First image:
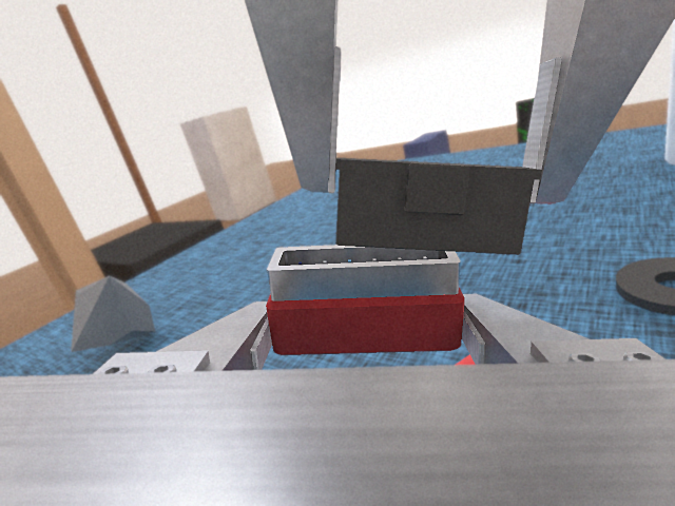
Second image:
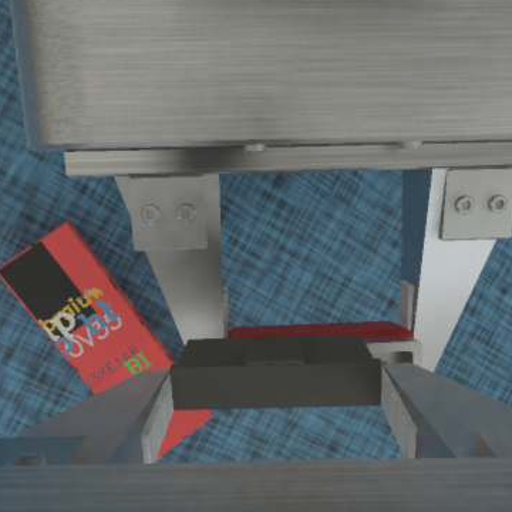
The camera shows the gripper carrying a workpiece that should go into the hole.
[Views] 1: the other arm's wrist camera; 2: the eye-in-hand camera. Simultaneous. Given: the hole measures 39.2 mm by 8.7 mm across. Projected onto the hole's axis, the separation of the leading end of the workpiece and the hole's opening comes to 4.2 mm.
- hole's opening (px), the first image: (361, 254)
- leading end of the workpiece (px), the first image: (424, 245)
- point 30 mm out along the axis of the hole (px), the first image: (356, 123)
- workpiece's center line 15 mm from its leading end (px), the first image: (432, 176)
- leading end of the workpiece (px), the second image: (274, 354)
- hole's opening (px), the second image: (331, 372)
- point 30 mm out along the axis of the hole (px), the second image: (368, 413)
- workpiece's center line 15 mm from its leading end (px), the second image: (275, 381)
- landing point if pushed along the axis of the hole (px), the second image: (272, 350)
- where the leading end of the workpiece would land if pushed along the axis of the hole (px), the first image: (424, 262)

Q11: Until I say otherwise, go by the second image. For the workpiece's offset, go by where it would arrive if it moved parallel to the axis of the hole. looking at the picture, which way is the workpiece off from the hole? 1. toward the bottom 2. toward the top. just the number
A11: 2

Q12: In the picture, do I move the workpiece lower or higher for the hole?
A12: Move it lower in the picture.

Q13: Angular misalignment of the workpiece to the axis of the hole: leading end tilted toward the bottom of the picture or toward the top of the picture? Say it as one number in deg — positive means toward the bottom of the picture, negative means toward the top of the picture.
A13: -9

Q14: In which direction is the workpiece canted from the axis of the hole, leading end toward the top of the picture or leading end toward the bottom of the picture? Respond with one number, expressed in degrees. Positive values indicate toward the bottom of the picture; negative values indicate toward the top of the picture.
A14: -9

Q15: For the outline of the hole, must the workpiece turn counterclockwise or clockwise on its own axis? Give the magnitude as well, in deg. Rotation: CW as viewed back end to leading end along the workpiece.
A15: clockwise, 1°

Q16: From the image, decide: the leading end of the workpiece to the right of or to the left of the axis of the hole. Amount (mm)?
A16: left, 14.0 mm

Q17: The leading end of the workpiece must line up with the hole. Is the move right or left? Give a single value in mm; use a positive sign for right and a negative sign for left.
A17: 14.0

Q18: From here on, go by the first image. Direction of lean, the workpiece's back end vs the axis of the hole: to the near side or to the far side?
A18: far side

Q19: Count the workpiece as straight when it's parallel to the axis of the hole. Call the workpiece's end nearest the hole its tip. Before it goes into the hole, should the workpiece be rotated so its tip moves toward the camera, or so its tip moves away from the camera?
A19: It should be rotated so its tip moves away from the camera.
